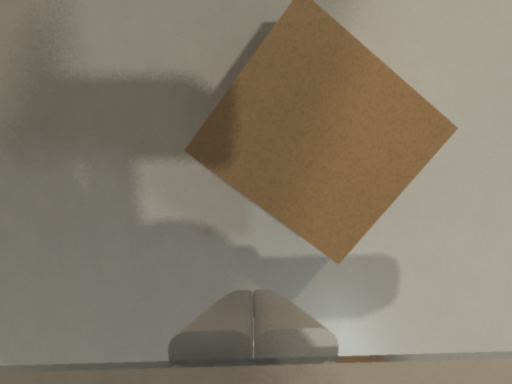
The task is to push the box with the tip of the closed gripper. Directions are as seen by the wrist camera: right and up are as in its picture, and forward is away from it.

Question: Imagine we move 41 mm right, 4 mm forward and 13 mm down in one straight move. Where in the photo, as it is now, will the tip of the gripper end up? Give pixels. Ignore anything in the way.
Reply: (360, 328)

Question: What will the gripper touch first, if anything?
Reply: Nothing

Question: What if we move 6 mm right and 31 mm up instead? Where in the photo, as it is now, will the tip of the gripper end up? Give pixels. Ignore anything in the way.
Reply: (269, 214)
